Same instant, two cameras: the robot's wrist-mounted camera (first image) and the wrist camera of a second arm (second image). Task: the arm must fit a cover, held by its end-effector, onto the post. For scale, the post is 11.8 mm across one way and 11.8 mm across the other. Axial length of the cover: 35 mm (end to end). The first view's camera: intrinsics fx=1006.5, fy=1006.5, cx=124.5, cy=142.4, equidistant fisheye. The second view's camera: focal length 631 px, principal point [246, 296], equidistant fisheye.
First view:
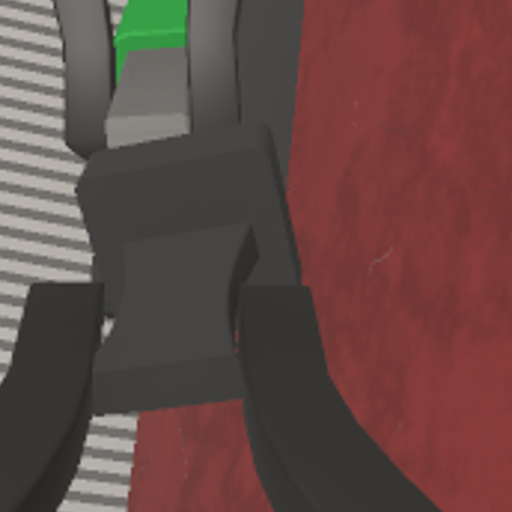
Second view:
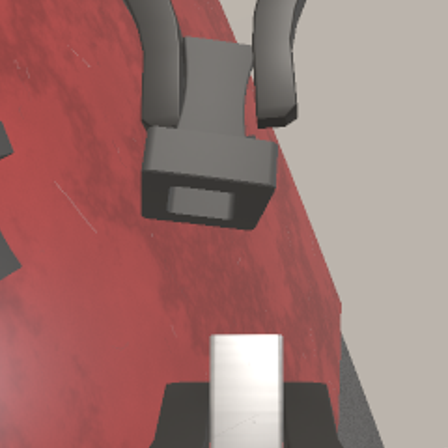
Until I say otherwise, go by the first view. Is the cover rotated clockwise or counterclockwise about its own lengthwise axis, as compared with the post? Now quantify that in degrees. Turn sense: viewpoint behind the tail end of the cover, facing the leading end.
counterclockwise, 9 degrees

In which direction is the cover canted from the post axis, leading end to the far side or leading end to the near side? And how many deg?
near side, 2 degrees

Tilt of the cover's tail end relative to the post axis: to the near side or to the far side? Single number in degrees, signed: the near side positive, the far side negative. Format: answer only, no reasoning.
-2

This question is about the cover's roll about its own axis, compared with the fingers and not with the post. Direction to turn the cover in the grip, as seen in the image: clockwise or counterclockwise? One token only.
clockwise

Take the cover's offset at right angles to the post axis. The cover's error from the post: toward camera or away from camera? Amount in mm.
Toward camera, 2.2 mm.

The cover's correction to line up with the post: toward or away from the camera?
Away
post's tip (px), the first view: [148, 153]
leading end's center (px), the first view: [197, 218]
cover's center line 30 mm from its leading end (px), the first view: [168, 357]
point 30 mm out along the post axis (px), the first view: [131, 246]
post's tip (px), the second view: [246, 340]
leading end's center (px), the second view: [202, 203]
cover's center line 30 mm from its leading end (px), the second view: [217, 67]
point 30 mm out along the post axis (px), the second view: [246, 178]
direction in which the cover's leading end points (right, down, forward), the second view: [-0.07, 0.97, -0.24]
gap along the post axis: 24.8 mm
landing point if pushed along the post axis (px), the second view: [200, 339]
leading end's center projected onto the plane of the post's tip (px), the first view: [201, 145]

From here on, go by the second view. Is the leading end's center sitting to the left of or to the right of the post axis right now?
left

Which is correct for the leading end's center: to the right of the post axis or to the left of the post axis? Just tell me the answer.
left
